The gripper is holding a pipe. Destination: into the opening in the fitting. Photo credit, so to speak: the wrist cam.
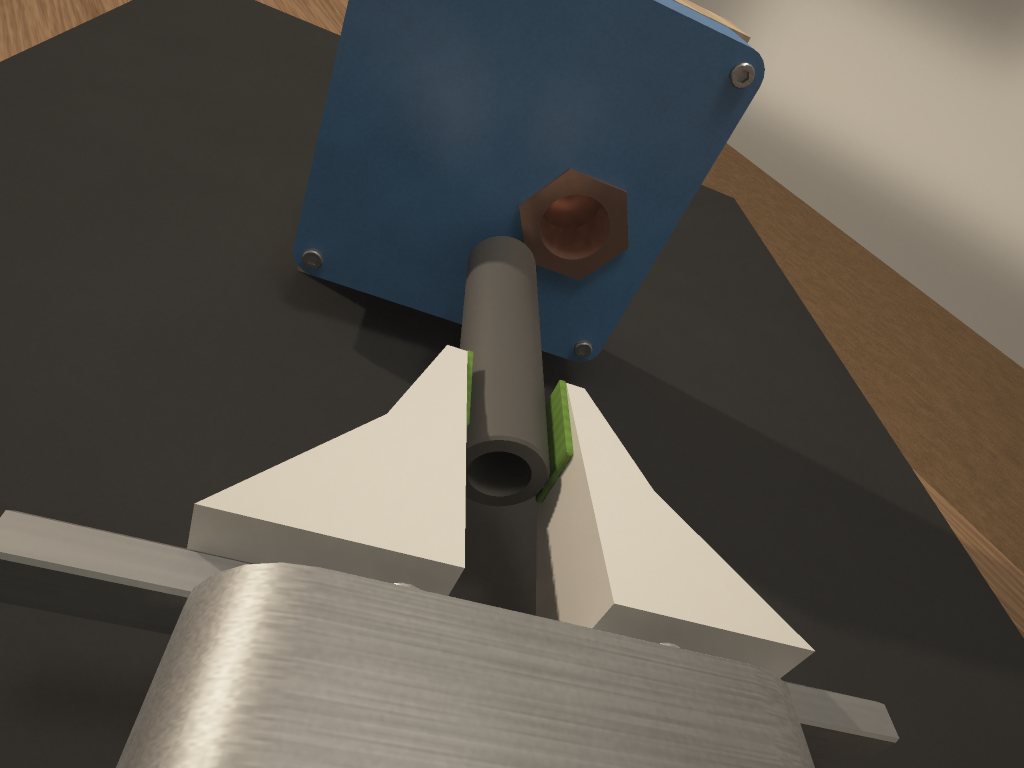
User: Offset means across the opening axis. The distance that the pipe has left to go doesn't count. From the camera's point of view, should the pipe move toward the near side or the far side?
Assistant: Toward the near side.
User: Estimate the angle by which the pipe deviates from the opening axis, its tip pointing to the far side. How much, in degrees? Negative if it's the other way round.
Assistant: 0.0
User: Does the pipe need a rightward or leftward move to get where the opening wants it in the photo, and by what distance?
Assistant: Rightward, 19.6 mm
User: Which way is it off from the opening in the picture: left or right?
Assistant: Left
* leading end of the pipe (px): (501, 267)
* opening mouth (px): (574, 228)
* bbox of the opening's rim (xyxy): [539, 194, 610, 259]
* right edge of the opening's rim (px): (610, 224)
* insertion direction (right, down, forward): [0.00, -0.63, 0.78]
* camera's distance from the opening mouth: 17.8 cm
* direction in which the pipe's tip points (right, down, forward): [0.00, -0.63, 0.78]
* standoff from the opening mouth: 4.4 mm
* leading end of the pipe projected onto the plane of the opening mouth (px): (501, 259)
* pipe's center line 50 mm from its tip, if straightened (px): (500, 389)
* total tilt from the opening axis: 0.0°
